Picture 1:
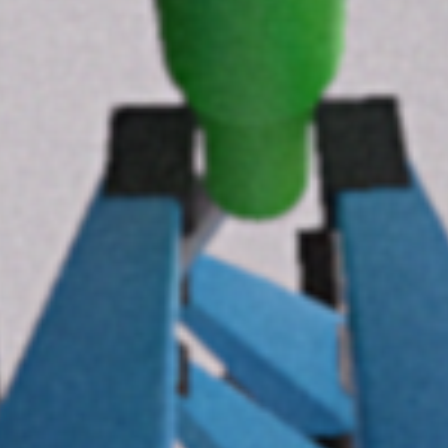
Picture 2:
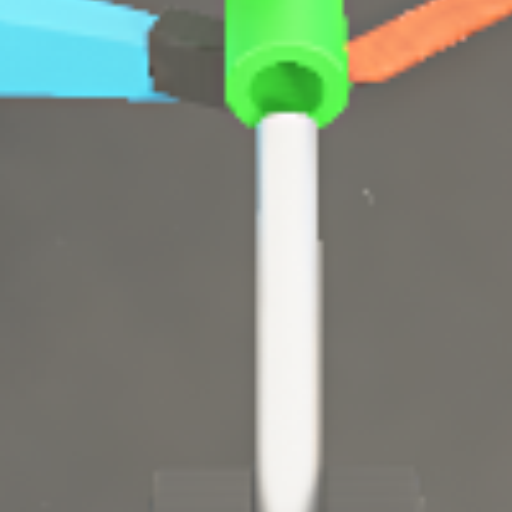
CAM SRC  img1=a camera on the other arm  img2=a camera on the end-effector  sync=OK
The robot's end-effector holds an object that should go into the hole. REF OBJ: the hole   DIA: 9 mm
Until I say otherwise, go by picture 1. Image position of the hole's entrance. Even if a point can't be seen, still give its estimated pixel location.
[256, 175]
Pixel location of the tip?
[223, 180]
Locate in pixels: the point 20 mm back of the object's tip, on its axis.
[183, 238]
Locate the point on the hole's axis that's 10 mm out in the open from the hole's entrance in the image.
[257, 205]
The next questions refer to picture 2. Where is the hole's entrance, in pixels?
[287, 91]
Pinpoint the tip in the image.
[287, 127]
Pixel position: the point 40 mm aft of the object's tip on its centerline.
[287, 452]
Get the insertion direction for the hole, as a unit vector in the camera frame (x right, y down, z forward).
[0.04, -0.82, 0.57]
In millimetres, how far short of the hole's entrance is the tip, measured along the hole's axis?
1.3 mm
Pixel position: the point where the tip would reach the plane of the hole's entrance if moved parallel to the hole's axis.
[287, 120]
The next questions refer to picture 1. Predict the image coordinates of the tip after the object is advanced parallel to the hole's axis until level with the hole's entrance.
[223, 176]
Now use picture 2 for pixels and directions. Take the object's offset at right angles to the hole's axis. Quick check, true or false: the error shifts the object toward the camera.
False
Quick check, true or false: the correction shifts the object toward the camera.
True
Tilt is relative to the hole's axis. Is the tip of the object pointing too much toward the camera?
Yes
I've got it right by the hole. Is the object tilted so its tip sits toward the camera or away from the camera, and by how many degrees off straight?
Tip toward the camera, 20°
